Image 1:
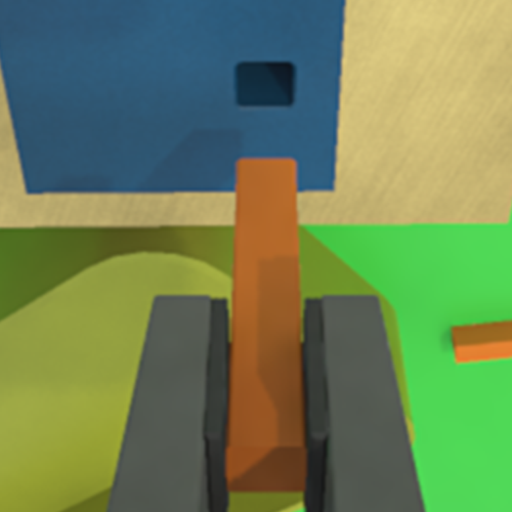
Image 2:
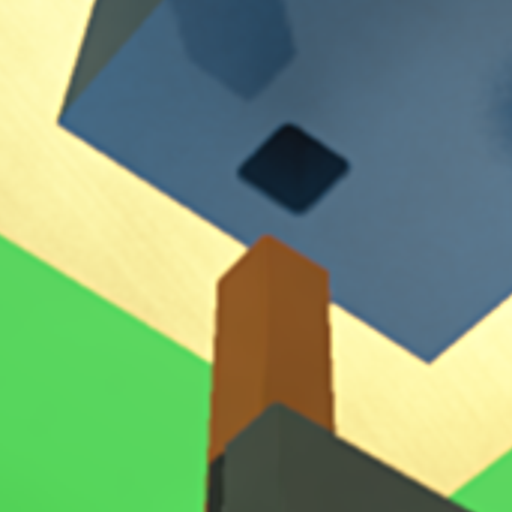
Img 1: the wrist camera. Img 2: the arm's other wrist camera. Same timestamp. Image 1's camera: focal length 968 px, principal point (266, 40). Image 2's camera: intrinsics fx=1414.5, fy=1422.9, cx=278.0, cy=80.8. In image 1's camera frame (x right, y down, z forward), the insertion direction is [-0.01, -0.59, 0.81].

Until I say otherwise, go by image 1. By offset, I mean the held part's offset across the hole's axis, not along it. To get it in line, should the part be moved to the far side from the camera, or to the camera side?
To the camera side, 2 mm.
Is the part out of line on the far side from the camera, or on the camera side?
On the far side from the camera, 2 mm.
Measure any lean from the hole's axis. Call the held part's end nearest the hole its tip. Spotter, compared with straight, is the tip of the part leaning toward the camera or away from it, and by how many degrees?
Away from the camera, 3°
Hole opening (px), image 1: (265, 86)
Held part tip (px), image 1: (266, 181)
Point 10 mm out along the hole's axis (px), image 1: (266, 135)
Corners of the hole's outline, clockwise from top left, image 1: (235, 63), (294, 62), (293, 108), (236, 108)
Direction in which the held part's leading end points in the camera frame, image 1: [0.00, -0.55, 0.83]
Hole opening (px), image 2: (293, 170)
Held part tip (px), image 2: (272, 278)
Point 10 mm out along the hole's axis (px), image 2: (289, 238)
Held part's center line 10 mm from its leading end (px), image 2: (272, 364)
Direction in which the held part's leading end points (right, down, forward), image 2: [0.00, -0.55, 0.83]
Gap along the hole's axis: 17 mm
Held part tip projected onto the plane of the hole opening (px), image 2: (280, 161)
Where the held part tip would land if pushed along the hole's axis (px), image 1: (264, 95)
